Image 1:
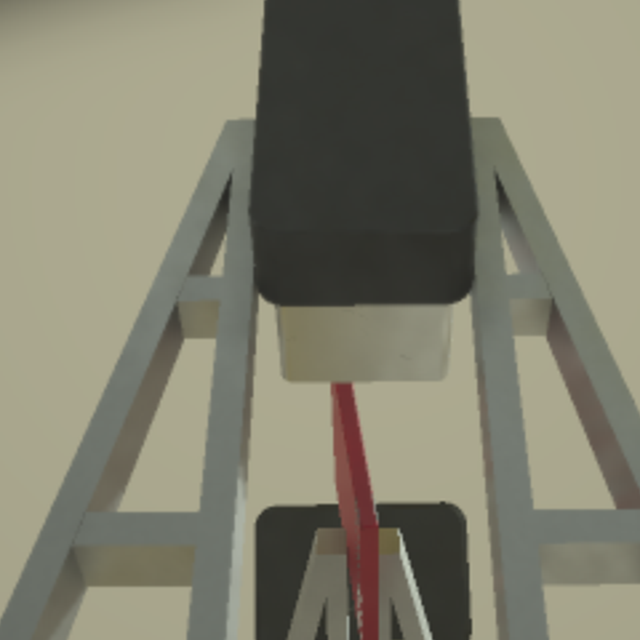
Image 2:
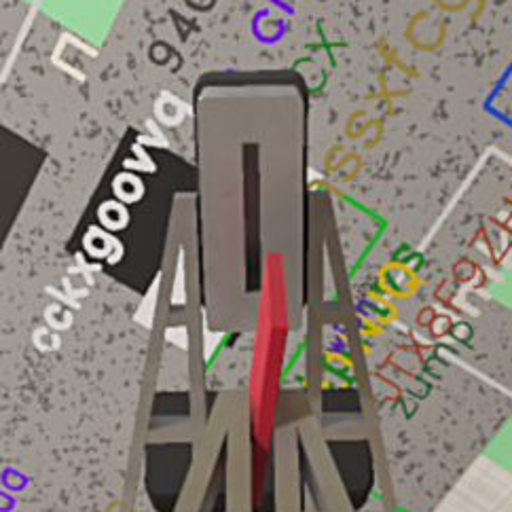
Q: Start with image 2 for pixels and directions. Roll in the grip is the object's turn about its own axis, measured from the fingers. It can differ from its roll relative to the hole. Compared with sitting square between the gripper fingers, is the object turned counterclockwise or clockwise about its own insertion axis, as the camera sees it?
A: Clockwise

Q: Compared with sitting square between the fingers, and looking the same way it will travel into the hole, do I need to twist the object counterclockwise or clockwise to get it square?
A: counterclockwise

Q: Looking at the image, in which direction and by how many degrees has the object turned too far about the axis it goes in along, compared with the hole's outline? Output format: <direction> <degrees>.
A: clockwise 9

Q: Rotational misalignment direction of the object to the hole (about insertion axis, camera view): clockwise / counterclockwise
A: clockwise

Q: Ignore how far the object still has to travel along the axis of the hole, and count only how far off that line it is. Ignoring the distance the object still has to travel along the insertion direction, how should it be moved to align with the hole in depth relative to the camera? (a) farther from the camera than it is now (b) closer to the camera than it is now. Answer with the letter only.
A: b

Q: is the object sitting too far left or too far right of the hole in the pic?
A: too far right
